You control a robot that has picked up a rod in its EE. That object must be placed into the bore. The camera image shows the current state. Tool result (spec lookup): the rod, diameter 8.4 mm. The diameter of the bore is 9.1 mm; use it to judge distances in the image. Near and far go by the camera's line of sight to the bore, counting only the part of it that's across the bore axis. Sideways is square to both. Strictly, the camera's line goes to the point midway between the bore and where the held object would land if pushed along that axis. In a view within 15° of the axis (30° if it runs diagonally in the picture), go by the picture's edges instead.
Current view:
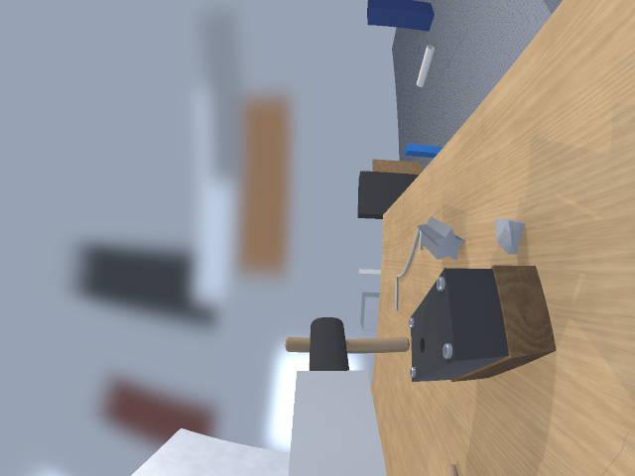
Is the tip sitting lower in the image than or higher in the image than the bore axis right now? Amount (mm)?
1 mm higher
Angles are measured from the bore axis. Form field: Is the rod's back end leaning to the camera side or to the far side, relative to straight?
The back end leans 3.2° to the camera side.
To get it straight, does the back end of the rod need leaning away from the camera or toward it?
Away from the camera
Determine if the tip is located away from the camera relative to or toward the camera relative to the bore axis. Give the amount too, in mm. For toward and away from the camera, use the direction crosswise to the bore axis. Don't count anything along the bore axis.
1 mm away
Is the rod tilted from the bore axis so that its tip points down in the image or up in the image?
up
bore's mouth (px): (422,345)
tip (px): (407,344)
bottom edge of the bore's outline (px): (422,353)
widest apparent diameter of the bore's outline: 16 px
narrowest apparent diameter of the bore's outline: 5 px
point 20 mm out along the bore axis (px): (387,345)
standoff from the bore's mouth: 8 mm
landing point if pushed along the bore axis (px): (421,344)
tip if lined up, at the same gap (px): (408,345)
